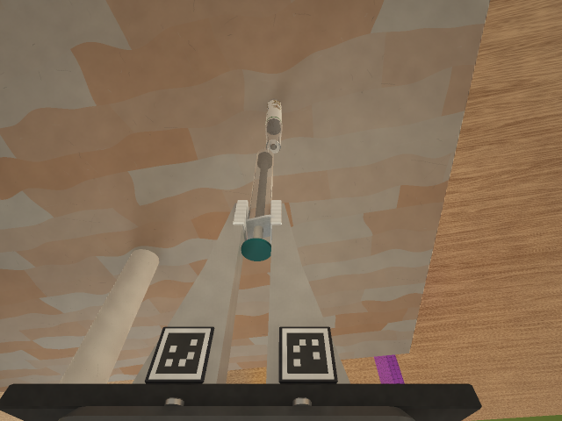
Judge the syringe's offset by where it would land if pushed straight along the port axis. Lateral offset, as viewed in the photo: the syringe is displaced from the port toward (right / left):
Left

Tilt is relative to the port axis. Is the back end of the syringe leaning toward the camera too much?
No

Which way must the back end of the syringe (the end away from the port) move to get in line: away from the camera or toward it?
Toward it

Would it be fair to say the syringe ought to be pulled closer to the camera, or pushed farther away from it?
pulled

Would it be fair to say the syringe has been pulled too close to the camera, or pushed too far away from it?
pushed
